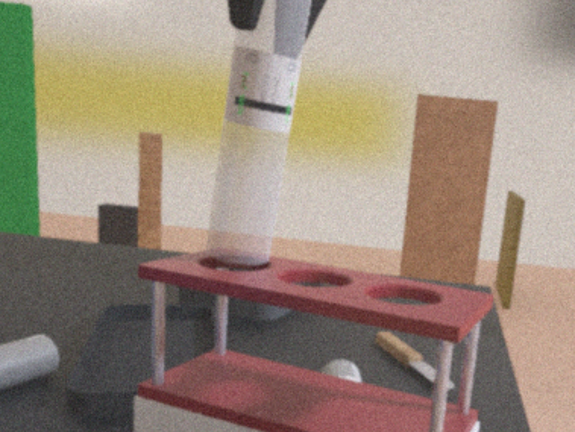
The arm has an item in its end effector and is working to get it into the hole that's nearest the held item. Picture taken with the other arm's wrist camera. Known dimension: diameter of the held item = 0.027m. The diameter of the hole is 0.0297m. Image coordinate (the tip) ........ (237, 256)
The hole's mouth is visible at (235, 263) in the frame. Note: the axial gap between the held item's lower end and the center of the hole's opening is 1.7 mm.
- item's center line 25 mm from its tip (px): (245, 201)
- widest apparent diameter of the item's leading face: 56 px
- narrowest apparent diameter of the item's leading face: 15 px
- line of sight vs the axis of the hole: 77.7°
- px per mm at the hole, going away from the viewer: 0.5
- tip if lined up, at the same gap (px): (235, 259)
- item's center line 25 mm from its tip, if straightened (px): (239, 200)
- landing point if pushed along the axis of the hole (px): (237, 260)
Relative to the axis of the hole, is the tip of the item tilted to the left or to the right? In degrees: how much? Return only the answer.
5.8° left
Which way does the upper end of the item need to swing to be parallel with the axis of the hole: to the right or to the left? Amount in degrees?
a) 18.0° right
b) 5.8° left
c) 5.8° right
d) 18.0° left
b
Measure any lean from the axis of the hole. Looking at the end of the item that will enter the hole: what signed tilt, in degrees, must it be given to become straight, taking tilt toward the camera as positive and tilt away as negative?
4.1°
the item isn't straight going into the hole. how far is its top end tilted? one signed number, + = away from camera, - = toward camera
-4.1°
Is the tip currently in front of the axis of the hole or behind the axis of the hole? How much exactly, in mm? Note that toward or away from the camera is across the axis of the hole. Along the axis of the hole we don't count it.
Can't tell exactly from this view: somewhere between 3.0 mm behind and 16.0 mm behind. I'd look again from closer, or from another side.
